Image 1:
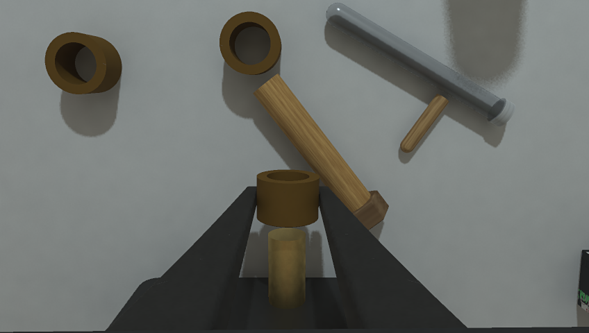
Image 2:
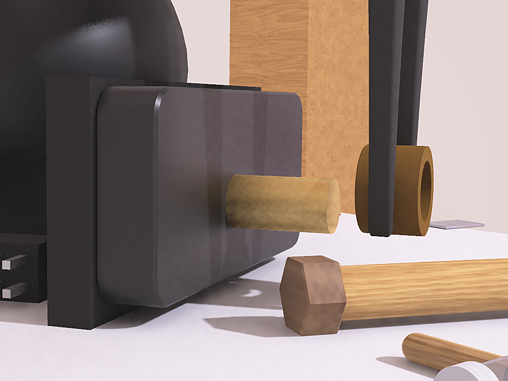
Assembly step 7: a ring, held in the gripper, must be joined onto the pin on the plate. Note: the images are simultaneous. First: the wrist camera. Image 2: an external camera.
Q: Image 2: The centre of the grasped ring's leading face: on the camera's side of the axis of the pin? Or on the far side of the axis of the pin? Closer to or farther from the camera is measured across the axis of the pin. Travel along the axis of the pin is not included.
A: camera's side

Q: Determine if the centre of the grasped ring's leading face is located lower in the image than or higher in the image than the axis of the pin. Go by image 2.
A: higher

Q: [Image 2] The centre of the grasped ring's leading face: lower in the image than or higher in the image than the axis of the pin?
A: higher
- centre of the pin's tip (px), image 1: [286, 234]
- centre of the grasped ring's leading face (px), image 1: [287, 217]
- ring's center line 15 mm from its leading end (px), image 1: [287, 181]
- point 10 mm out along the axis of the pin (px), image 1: [286, 211]
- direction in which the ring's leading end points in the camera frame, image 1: [-0.02, 0.98, 0.20]
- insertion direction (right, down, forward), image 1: [0.00, 0.98, 0.20]
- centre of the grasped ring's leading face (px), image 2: [365, 188]
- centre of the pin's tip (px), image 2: [333, 206]
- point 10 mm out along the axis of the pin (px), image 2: [367, 207]
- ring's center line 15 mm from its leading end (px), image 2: [417, 190]
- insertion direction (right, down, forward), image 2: [-0.95, -0.04, 0.32]
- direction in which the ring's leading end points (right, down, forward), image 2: [-0.94, -0.04, 0.34]
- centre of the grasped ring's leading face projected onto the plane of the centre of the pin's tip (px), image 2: [333, 187]
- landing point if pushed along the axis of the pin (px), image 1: [287, 238]
